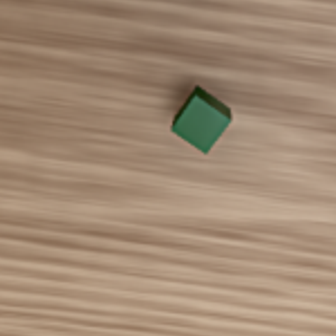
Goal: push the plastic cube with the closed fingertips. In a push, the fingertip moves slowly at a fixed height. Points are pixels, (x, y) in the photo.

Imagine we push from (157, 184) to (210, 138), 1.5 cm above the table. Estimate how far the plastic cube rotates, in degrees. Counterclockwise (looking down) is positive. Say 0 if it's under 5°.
37
